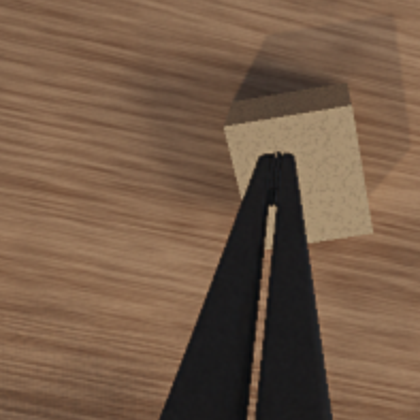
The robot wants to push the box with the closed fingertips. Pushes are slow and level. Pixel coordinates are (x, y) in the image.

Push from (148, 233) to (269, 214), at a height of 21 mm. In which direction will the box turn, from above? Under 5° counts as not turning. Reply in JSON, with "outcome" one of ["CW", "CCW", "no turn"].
{"outcome": "CCW"}
